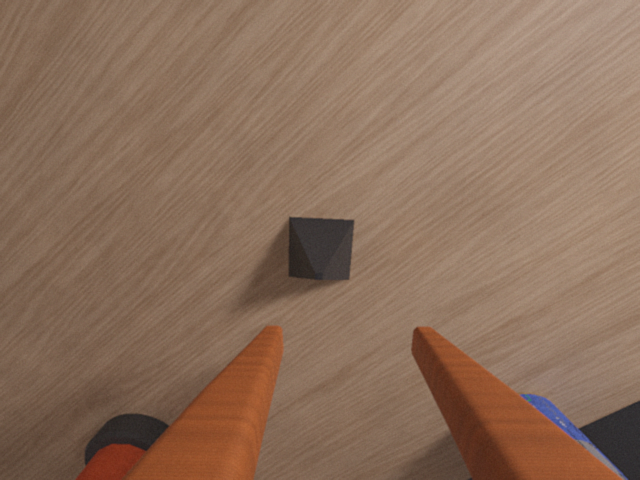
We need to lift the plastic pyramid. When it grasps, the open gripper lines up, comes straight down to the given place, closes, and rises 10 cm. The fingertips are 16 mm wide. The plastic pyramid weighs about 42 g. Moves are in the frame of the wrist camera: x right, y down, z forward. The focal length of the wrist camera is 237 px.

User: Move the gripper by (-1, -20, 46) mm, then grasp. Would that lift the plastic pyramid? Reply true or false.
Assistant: true

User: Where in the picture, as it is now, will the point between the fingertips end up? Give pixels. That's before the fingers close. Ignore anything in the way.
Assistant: (337, 278)

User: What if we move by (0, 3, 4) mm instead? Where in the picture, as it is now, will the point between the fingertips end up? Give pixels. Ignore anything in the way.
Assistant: (346, 343)

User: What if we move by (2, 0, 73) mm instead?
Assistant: (338, 299)

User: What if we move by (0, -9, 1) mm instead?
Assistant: (347, 319)

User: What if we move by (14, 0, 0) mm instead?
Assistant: (379, 339)

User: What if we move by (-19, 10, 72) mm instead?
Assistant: (311, 312)

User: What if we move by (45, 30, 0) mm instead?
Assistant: (447, 405)

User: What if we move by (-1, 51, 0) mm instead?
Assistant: (344, 453)

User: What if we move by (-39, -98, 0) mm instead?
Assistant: (261, 122)
